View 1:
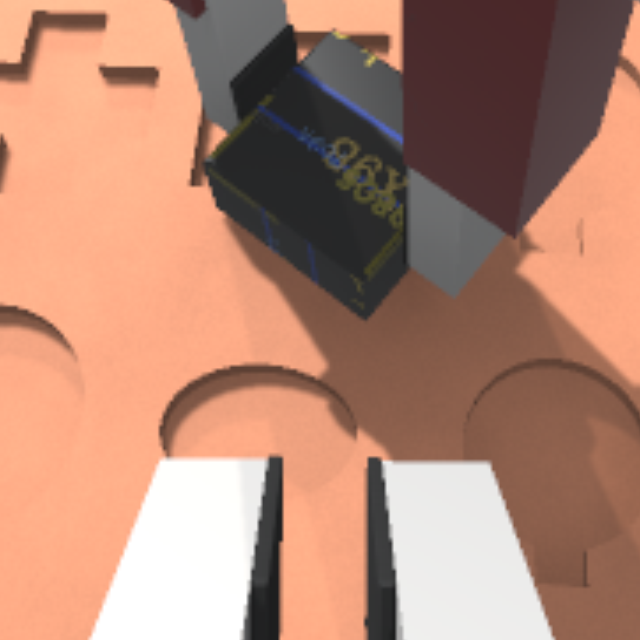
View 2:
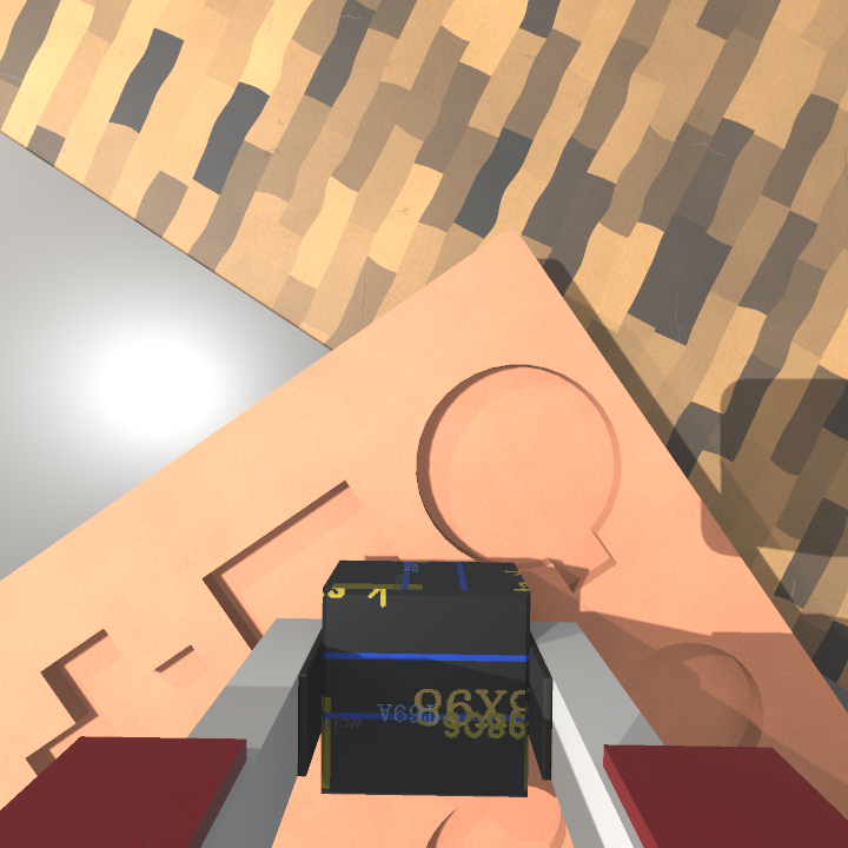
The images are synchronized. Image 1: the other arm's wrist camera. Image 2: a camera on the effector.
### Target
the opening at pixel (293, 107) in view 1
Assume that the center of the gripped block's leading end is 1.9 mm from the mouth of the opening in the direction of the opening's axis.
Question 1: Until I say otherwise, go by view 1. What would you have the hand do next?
Roll the gripped block 35.2° counterclockwise, as seen from its tail end. Move the gripped block 9.4 mm left and 23.2 mm farther from the camera. Then slide it straight in.
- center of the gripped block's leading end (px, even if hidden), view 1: [351, 194]
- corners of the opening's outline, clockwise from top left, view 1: [214, 28], [390, 34], [381, 195], [188, 186]
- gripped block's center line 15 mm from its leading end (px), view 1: [347, 159]
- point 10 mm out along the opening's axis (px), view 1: [289, 83]
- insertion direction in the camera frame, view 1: [0.06, 0.55, 0.83]
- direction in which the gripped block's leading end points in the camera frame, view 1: [0.06, 0.55, 0.83]
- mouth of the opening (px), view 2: [323, 601]
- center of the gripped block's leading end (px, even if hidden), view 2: [425, 646]
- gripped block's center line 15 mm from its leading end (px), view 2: [425, 678]
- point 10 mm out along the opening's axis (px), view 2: [313, 617]
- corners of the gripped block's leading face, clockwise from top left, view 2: [344, 563], [509, 565], [507, 729], [342, 726]
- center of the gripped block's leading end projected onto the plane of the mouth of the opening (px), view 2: [425, 642]
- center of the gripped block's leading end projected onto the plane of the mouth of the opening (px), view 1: [351, 198]
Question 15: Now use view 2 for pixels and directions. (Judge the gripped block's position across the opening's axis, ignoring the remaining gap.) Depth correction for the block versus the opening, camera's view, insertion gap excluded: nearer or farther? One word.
nearer
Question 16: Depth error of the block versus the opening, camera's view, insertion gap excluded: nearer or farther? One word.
farther
